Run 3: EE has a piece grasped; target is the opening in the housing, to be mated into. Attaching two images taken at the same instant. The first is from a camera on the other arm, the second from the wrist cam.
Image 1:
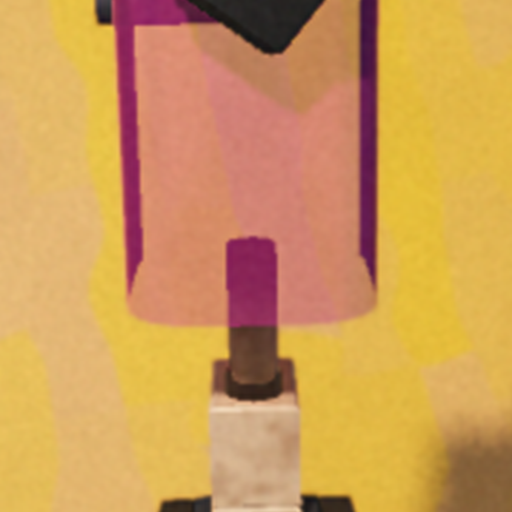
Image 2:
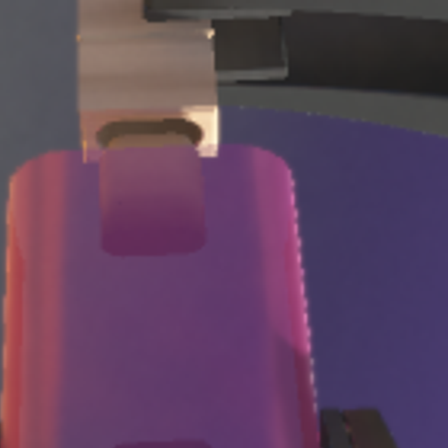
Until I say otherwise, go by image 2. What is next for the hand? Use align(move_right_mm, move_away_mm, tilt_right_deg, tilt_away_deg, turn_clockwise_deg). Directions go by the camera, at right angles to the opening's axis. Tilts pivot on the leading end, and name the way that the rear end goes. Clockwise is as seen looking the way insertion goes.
align(0.0, 0.0, 0, 0, 0)

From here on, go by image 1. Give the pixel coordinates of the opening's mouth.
(253, 380)

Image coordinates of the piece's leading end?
(253, 369)

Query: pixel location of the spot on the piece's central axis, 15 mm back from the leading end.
(250, 212)

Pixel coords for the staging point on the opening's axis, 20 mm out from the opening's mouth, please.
(249, 170)

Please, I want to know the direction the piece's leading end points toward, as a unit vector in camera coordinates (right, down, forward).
[0.01, 0.96, 0.27]

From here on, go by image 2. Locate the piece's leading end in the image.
(149, 145)

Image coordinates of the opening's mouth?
(149, 136)

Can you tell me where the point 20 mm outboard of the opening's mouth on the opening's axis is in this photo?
(155, 309)

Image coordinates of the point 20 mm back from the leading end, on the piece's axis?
(156, 319)

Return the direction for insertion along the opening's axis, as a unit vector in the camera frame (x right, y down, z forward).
[-0.06, -0.80, 0.59]

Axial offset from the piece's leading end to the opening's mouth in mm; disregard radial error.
1.1 mm

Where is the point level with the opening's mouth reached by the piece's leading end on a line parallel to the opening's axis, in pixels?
(149, 136)

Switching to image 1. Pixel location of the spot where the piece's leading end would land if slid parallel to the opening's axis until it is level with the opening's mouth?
(253, 380)
